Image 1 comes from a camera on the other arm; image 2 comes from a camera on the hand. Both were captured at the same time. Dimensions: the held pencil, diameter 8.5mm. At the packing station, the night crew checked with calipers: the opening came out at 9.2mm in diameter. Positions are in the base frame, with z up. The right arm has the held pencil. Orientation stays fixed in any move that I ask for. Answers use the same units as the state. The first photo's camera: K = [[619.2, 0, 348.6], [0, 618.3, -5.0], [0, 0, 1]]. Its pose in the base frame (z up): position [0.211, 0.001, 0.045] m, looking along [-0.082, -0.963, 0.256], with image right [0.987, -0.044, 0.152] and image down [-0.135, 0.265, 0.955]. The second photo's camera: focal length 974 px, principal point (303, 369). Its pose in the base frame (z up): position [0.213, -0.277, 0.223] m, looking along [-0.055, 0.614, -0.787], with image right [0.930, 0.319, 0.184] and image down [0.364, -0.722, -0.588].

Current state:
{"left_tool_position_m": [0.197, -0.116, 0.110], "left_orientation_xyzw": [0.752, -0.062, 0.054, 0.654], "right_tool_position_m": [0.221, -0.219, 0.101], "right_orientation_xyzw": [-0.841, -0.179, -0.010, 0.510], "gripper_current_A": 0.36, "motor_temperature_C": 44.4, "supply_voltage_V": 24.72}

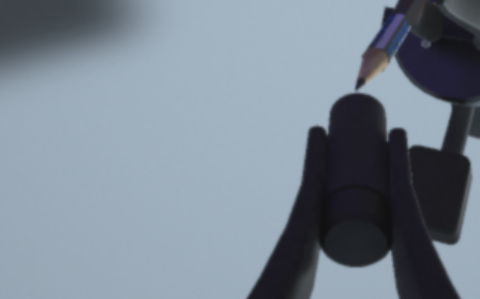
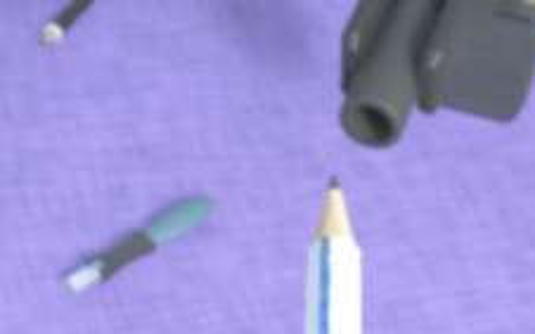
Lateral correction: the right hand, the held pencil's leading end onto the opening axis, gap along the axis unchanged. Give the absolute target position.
[0.222, -0.218, 0.096]
